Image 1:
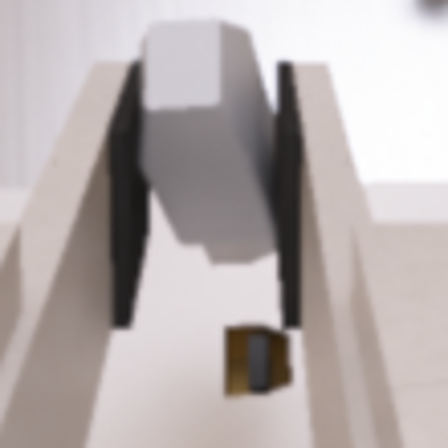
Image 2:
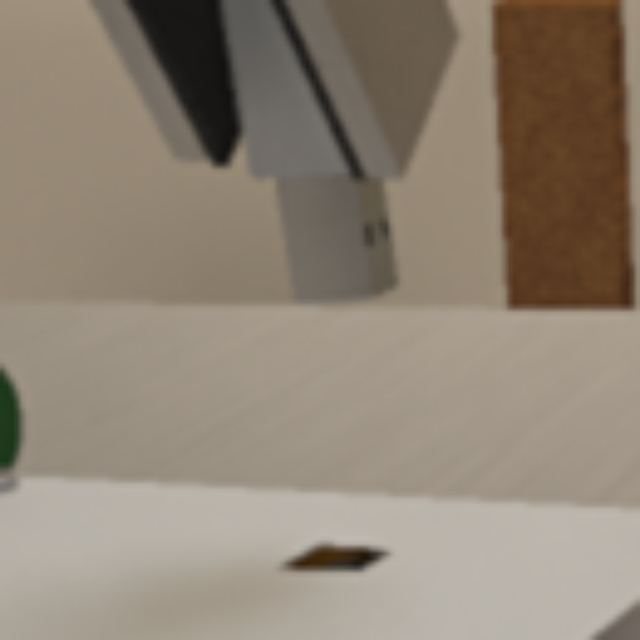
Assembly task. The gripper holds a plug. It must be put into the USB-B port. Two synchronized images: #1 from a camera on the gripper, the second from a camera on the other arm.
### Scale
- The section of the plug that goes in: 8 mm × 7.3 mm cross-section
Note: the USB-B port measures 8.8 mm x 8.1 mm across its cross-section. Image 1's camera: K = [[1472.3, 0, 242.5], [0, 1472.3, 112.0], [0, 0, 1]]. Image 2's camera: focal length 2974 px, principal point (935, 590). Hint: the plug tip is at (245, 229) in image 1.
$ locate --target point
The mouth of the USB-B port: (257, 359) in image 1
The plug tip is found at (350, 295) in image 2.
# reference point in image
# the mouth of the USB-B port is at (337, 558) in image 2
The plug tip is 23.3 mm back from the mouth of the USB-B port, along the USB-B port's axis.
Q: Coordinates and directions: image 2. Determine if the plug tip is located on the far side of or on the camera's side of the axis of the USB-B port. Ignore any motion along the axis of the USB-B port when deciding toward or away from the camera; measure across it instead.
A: far side
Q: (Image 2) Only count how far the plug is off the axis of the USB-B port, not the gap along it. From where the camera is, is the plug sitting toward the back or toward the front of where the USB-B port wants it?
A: back
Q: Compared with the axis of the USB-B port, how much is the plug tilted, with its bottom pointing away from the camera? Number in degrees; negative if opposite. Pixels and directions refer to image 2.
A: -1
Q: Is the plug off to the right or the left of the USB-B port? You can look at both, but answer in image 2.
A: It's off to the right.
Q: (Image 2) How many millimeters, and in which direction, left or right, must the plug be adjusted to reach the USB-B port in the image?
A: 2.8 mm, left
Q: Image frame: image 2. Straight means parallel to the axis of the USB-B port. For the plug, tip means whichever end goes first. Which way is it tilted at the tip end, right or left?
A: right
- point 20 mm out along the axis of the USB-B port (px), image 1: (248, 299)
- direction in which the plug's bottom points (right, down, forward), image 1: [0.14, 0.45, 0.88]
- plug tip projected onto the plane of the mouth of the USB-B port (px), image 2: (367, 540)
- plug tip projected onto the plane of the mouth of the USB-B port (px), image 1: (256, 307)
